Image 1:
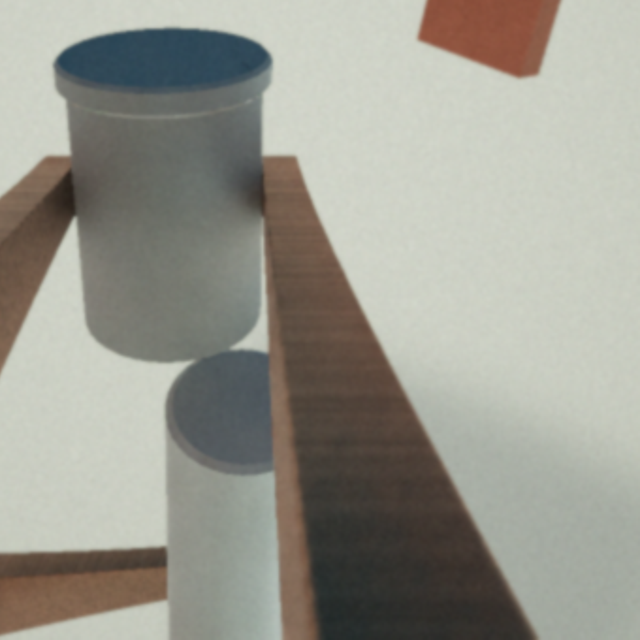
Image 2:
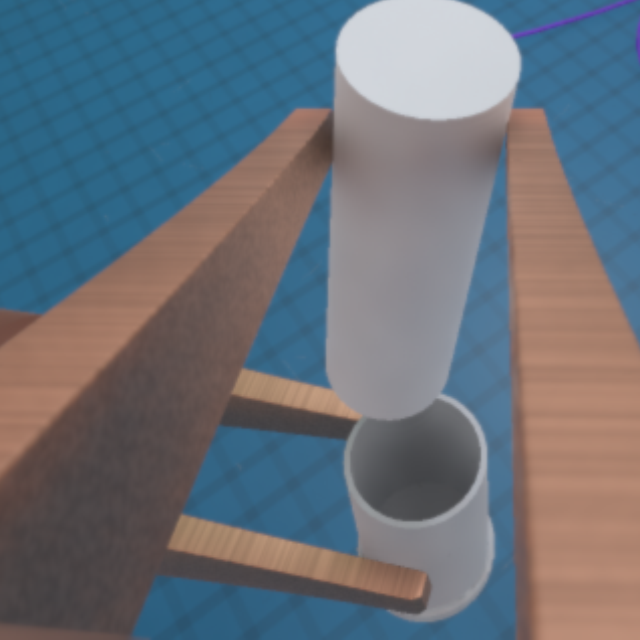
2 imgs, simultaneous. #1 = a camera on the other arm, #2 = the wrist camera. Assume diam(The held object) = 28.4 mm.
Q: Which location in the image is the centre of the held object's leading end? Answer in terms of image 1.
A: (242,403)
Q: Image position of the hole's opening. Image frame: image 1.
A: (173,307)
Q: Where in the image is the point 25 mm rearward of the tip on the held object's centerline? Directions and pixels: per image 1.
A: (237,488)
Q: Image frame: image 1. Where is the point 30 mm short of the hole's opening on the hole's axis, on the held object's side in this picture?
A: (178,433)
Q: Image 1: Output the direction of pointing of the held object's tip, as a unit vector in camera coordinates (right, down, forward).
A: [0.04, -0.85, -0.52]
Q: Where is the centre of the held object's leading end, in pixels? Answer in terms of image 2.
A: (387,362)
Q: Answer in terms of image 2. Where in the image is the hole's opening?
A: (415,454)
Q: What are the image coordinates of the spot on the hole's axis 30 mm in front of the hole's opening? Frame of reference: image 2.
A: (406,381)
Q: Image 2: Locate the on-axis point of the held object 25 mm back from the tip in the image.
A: (395,303)
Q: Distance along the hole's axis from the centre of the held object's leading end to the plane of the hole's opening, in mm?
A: 14 mm
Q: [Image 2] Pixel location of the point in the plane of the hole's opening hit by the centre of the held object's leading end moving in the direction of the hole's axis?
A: (392,396)
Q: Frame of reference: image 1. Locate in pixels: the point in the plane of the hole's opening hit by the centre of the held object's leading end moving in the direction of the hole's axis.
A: (242,338)
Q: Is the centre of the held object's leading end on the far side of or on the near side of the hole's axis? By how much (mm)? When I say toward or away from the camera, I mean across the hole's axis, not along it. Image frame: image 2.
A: far side, 16 mm
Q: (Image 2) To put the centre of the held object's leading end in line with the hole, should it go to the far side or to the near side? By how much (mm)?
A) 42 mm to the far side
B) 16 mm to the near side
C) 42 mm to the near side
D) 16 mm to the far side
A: B
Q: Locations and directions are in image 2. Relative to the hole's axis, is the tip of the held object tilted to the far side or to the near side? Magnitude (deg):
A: far side, 6.1 degrees
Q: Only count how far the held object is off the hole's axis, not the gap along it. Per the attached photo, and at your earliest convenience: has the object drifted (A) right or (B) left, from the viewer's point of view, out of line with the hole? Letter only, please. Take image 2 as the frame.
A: B
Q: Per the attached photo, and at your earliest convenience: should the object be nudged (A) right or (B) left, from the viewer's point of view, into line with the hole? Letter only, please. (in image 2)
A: A
